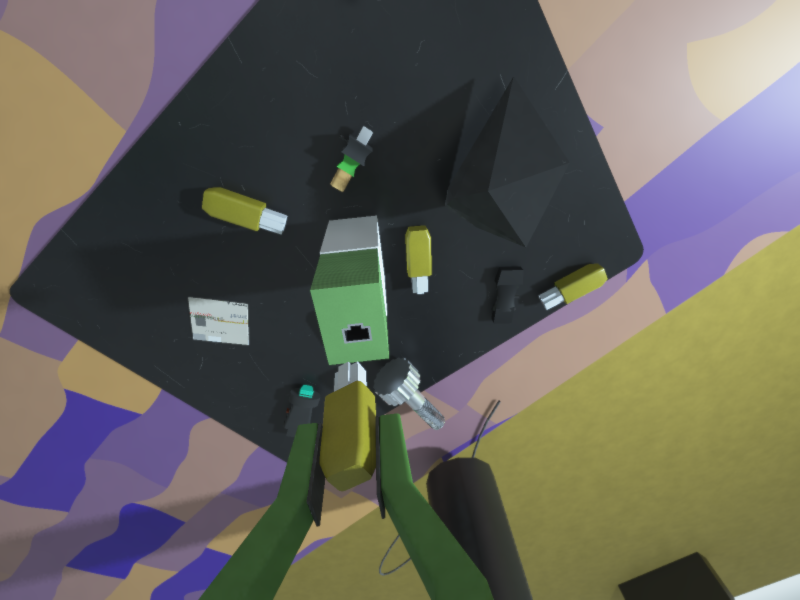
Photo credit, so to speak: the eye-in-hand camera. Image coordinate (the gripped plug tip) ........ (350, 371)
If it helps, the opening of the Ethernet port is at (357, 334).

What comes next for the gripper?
Tilt the gripped plug's back end 2.2° left, pivoting on its tip. Turn it 23.9° clockwise, as seen from its back end. Move the gripped plug 0.0021 m right and 0.0005 m farther from the camera. Then slide it straight in.
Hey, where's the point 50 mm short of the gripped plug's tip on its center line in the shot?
(349, 478)
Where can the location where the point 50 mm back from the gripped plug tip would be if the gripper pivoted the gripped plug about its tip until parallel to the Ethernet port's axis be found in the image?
(343, 480)
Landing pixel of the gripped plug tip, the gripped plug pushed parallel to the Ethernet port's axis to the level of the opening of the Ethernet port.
(353, 333)
